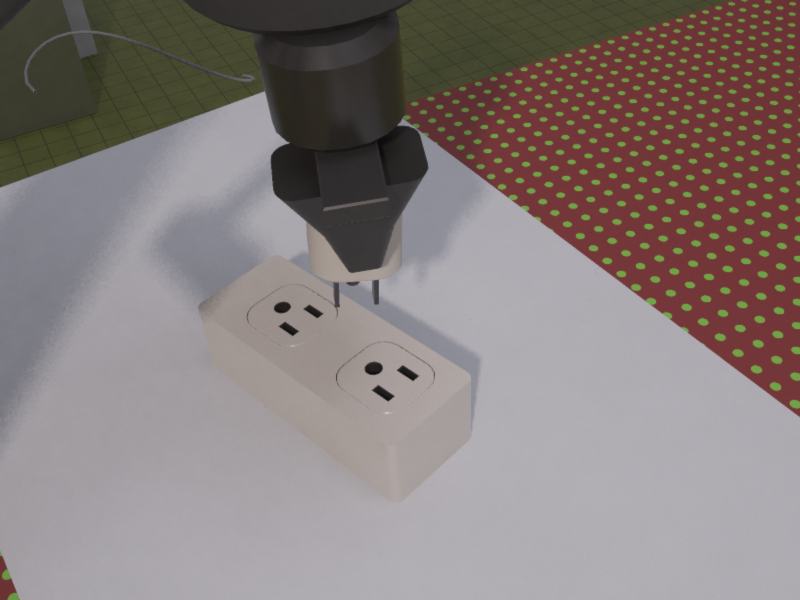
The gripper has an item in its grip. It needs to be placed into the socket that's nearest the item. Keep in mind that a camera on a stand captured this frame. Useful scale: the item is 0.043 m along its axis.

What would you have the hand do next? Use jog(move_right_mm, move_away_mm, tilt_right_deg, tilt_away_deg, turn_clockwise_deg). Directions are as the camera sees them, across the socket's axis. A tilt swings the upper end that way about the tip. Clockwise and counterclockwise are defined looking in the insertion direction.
jog(7.5, -1.5, -4, -7, -38)

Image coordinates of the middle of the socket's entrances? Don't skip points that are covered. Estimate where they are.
(385, 376)

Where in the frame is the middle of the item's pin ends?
(354, 292)

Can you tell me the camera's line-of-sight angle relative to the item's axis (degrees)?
56 deg

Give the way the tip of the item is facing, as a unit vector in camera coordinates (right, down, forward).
[-0.01, 0.82, 0.57]

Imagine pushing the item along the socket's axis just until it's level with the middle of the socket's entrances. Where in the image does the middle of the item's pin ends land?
(364, 375)

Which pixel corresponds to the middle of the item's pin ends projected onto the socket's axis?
(377, 293)

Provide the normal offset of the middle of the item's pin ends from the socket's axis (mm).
8 mm
